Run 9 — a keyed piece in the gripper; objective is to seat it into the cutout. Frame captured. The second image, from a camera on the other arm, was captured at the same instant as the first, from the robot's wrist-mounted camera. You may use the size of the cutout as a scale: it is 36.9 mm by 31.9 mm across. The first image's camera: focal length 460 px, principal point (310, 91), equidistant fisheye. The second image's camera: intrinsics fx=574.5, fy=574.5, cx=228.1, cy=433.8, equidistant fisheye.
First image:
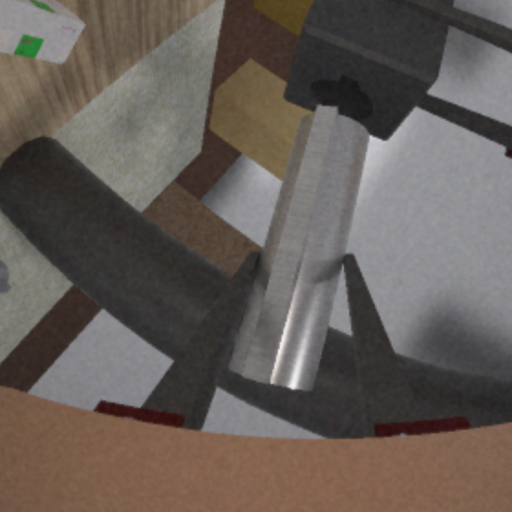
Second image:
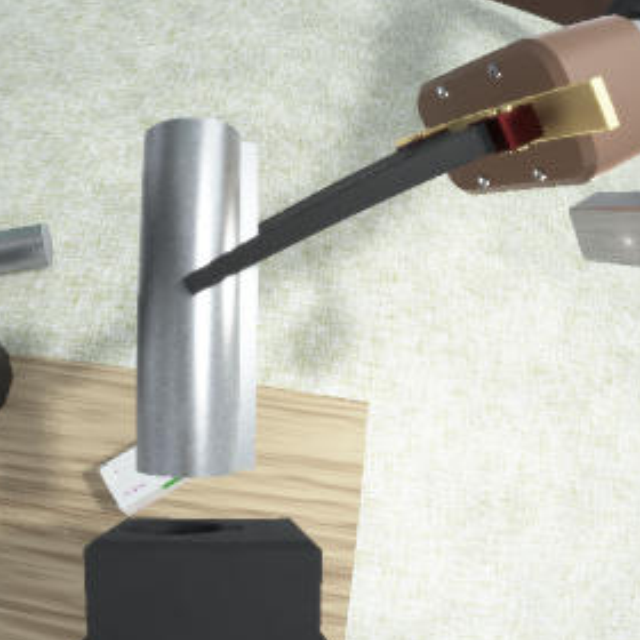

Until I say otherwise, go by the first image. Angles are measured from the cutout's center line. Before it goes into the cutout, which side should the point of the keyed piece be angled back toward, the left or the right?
It should be angled back toward the right.
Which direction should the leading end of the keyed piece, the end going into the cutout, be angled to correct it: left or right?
right
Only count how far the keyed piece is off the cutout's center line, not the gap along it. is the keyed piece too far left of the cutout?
no
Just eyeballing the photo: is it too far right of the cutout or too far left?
It's too far right.
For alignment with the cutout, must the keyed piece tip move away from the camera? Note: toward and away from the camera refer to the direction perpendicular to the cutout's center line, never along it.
yes
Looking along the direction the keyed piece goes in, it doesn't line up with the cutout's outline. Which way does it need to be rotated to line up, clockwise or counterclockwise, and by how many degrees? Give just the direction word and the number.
clockwise 21
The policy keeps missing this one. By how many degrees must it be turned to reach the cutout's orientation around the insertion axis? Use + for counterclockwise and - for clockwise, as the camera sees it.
-21°
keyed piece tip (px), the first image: (334, 131)
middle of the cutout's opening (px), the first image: (339, 102)
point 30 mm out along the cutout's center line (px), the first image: (318, 158)
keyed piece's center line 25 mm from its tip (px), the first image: (321, 184)
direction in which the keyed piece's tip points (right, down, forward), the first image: [0.23, -0.82, 0.52]
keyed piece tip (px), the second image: (187, 470)
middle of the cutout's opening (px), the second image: (171, 527)
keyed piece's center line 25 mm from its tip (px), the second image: (187, 388)
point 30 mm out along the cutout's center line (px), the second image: (171, 430)
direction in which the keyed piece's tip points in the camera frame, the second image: [-0.01, 1.00, 0.07]
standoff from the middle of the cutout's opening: 17.8 mm
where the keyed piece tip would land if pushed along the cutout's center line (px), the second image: (187, 527)
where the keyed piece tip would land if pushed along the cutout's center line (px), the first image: (346, 99)
